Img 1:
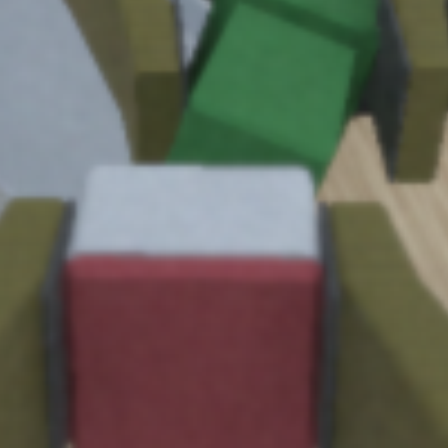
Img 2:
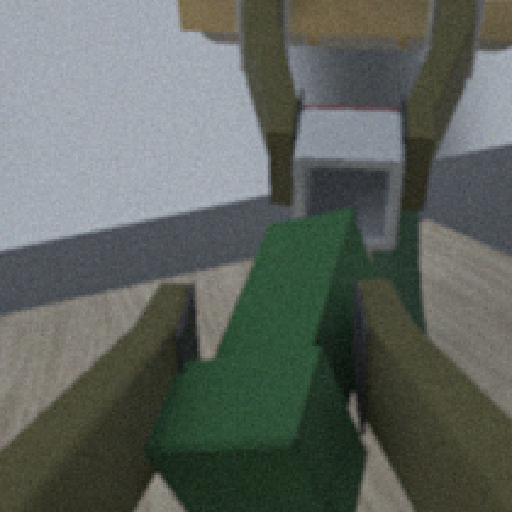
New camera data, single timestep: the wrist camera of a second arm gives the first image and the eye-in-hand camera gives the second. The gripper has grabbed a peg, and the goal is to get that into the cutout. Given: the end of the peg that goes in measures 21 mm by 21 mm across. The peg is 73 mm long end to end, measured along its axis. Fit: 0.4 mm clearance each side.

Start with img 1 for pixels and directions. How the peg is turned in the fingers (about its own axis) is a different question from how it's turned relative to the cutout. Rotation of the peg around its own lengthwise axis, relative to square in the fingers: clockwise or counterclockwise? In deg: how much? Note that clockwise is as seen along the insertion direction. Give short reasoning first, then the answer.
Across its tip, its midline runs from (170, 169) to (297, 221)
Square in the fingers, that would run from (166, 191) to (302, 200)
So it's rolled about 20° counterclockwise
=> counterclockwise, 20°
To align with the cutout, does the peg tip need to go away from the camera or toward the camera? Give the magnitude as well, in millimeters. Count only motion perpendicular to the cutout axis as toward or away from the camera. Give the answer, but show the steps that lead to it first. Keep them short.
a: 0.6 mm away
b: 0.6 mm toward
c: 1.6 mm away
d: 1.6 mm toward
Img 1: tip at (234, 195), cutout at (198, 270)
Img 2: tip at (324, 249), cutout at (346, 205)
Let g be the gap along the axis, d the offset away from img 1's camera, and s the offset to the right in img 1
s ≈ 4.3 mm
In img 1 it looks 10.5 mm out along the axis: 0.43 g - 0.9 d + 0.03 s = 10.5
In img 2 it looks 10.6 mm out along the axis: 0.57 g + 0.82 d + 0.03 s = 10.6
Solving: g = 20.7 mm, d = -1.6 mm
=> c
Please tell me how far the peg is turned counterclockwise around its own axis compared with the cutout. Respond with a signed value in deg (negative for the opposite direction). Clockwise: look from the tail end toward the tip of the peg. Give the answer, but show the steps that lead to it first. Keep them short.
Across its tip, its midline runs from (170, 169) to (297, 221)
Matched to the cutout, that would run from (166, 191) to (302, 200)
So it's rolled about 20° counterclockwise
=> 20
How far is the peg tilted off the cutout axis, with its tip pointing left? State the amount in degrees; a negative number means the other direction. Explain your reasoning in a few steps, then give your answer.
Tip at (234, 195)
50 mm back along its center line: (273, 83)
If it were straight, that would be at (234, 83)
The difference has a component of 38.8 px right
At about 5.91 px/mm, that's 38.8 / 5.91 = 6.6 mm
Its tail end leans asin(6.6 / 50) = 8° that way, so its tip points left
=> 8
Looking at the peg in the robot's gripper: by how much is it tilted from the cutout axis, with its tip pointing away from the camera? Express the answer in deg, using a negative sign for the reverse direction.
1
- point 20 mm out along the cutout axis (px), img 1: (202, 208)
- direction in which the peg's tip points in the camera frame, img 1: [-0.14, 0.46, -0.87]
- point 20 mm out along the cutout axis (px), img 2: (343, 253)
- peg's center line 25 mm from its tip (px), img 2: (303, 318)
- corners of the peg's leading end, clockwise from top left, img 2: (275, 224), (350, 210), (373, 274), (302, 285)
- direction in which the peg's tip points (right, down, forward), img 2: [0.22, -0.69, 0.69]
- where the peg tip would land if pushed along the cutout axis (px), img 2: (329, 200)
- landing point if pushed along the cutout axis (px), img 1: (234, 259)
